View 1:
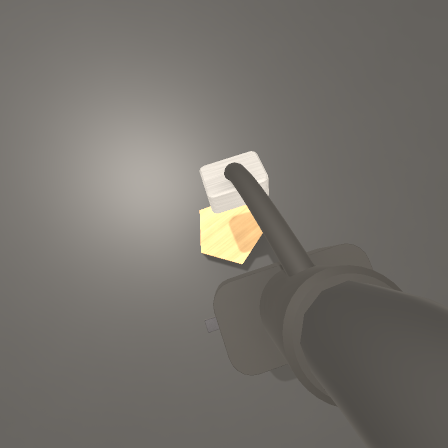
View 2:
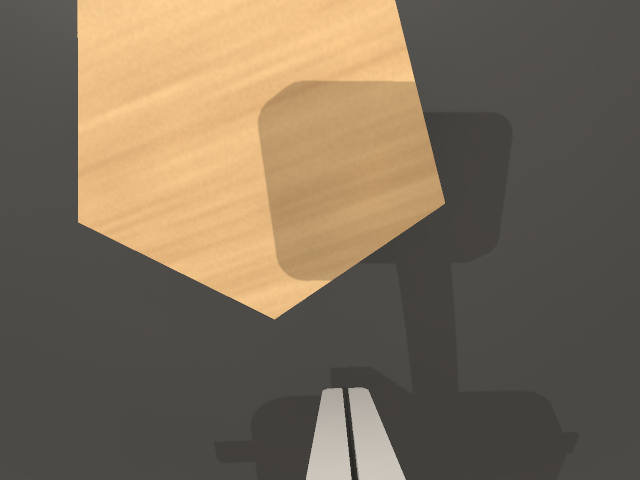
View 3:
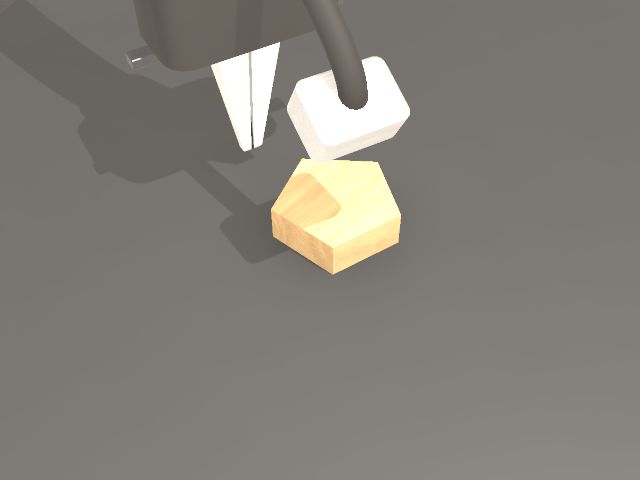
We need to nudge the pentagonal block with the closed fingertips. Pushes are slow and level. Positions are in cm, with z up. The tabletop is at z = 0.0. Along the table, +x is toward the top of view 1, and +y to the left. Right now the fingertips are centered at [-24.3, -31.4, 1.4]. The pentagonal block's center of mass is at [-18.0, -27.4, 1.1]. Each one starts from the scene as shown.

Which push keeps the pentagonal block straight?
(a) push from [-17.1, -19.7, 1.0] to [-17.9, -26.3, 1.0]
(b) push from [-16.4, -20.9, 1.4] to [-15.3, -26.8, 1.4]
(a)

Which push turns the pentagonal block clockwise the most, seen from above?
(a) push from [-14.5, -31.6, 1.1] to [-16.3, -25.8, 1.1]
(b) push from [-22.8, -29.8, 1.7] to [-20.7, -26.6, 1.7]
(b)

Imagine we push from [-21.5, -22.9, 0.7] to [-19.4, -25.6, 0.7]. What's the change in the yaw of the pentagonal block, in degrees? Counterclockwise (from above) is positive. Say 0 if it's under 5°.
0
